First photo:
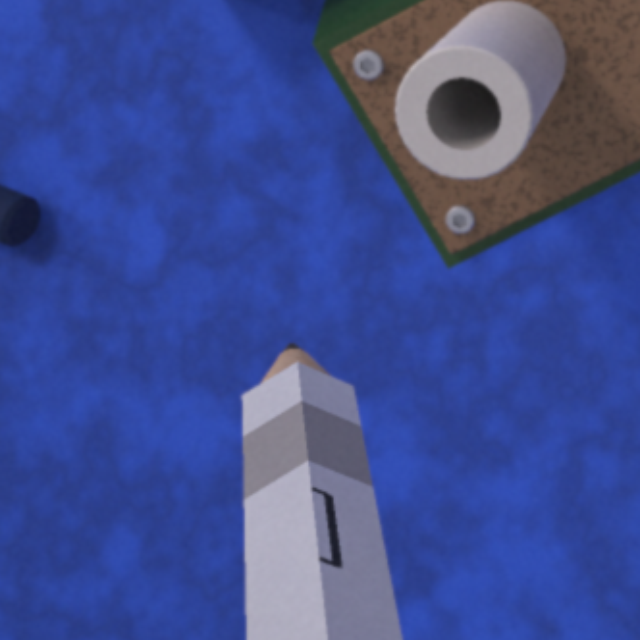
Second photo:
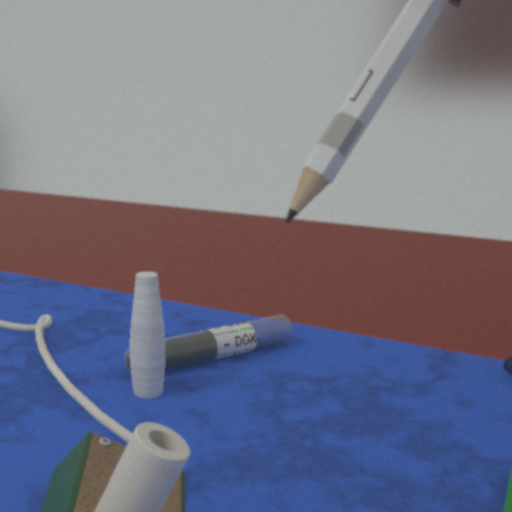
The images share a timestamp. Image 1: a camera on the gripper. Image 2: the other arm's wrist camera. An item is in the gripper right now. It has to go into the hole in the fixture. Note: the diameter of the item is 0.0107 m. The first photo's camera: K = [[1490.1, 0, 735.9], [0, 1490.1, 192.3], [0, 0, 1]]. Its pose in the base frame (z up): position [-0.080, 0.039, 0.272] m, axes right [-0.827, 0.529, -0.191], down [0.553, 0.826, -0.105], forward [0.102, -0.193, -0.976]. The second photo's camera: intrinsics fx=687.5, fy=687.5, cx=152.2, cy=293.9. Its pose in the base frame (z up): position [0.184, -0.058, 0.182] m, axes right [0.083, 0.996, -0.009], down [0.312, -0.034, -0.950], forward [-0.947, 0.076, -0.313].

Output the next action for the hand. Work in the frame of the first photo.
Tilt the item's back end 18° left, pivoting on its leading end. Shift the item 2 mm right and 4 mm up in the image. Then slide it straight in.

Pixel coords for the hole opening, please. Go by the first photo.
(463, 114)

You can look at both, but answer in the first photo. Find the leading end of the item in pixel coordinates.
(292, 348)

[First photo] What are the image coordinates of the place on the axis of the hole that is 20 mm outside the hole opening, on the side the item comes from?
(438, 145)

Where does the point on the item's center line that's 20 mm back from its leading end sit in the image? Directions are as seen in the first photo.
(300, 432)

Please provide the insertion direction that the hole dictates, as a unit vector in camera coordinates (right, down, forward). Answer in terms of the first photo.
[0.00, -0.27, 0.96]

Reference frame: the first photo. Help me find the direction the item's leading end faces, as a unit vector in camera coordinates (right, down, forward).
[-0.31, -0.27, 0.91]

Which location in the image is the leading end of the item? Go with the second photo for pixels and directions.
(286, 222)

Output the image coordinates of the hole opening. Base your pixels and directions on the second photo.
(163, 440)

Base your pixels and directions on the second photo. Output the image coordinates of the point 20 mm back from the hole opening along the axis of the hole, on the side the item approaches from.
(187, 393)

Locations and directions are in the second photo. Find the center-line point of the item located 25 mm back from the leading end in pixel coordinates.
(330, 154)

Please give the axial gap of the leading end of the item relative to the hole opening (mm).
88

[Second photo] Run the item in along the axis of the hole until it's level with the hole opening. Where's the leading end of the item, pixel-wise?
(169, 447)

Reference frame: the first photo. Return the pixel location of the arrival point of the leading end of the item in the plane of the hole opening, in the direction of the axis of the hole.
(454, 136)
